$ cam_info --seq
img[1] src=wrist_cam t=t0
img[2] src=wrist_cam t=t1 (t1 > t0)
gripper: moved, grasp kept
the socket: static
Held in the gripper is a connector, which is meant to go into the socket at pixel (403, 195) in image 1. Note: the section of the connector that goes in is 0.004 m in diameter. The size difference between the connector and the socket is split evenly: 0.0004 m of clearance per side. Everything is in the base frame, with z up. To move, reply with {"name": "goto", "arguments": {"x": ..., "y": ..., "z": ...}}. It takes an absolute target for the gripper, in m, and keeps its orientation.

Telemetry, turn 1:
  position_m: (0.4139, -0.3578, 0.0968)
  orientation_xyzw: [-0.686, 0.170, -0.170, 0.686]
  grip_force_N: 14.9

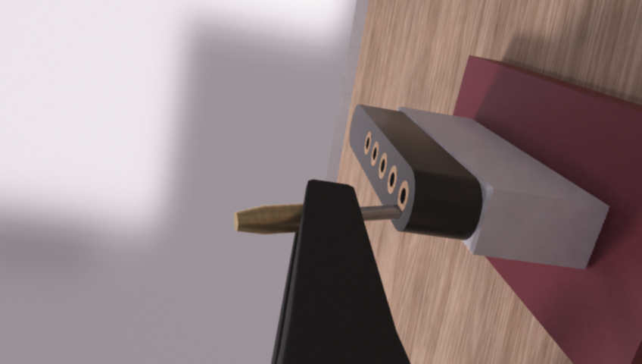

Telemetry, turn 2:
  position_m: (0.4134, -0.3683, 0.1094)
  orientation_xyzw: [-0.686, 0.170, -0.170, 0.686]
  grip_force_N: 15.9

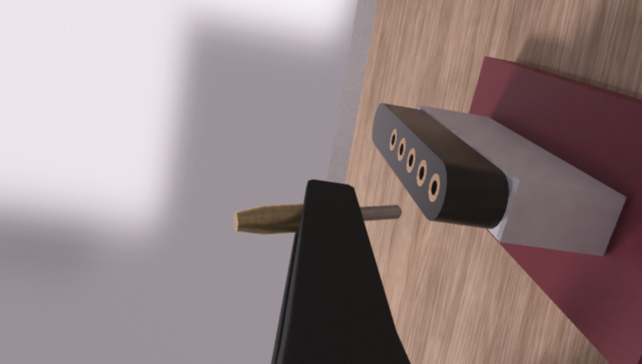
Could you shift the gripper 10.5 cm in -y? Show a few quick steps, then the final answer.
Now at (0.4134, -0.3683, 0.1094)
Move by (0.0000, -0.1050, 0.0000)
x: 0.4134 + 0.0000 = 0.4134
y: -0.3683 - 0.1050 = -0.4733
z: 0.1094 + 0.0000 = 0.1094
Answer: {"name": "goto", "arguments": {"x": 0.4134, "y": -0.4733, "z": 0.1094}}
